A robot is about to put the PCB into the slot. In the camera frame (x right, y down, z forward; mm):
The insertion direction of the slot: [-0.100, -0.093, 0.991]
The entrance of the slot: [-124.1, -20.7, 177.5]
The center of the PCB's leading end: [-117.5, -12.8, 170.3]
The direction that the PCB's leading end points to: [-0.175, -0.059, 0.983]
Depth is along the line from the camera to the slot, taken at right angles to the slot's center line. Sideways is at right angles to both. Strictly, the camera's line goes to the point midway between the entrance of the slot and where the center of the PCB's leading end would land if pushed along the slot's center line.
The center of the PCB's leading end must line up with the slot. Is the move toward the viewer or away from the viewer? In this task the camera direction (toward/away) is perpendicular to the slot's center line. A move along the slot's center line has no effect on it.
Away

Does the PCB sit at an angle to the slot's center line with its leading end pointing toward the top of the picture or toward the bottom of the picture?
Down

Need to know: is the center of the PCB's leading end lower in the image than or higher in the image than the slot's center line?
Lower

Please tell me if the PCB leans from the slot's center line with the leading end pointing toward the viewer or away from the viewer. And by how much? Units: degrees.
4° away
